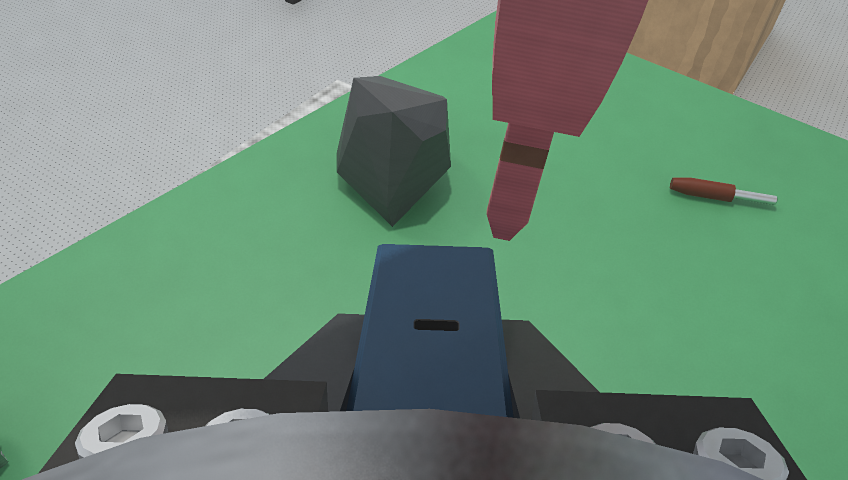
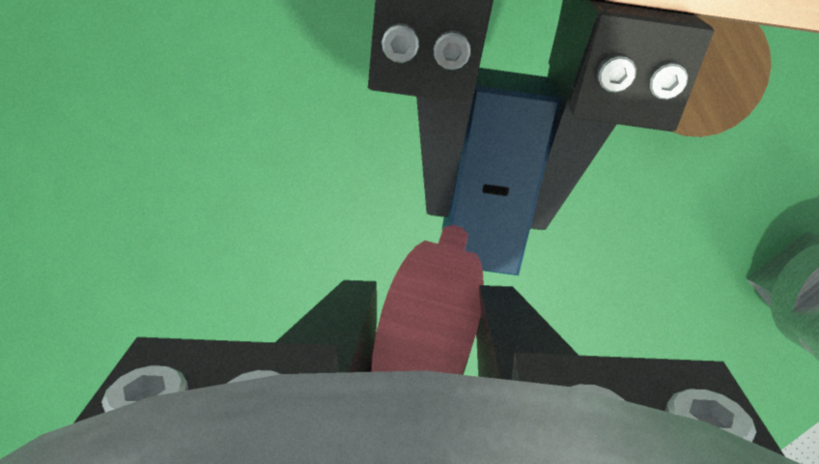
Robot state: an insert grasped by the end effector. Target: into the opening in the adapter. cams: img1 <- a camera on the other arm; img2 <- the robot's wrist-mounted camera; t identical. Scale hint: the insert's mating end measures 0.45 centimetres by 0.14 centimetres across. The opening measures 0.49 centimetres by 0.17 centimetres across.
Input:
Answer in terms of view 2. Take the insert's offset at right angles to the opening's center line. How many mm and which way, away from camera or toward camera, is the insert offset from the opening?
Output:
2.4 mm away from the camera.
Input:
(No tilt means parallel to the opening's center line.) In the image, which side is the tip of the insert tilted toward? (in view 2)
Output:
Right
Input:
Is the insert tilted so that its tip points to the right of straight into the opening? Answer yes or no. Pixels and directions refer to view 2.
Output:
yes
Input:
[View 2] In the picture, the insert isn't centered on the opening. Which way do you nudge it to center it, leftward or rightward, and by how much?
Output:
Rightward, 7.8 mm
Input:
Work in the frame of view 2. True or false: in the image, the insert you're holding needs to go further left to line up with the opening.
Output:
False
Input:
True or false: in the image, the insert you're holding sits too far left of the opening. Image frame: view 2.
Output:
True
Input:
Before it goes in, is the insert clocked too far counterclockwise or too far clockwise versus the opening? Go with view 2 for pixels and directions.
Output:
clockwise
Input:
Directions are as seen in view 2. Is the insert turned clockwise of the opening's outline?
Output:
Yes.
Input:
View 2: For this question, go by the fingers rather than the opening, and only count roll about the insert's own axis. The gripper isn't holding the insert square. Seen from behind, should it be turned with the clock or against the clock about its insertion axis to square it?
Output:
It should be turned against the clock.
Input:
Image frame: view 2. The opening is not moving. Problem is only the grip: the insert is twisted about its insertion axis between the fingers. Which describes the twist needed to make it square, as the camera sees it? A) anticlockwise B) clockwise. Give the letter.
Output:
A
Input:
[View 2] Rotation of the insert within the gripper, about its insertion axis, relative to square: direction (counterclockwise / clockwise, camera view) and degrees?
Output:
clockwise, 10°
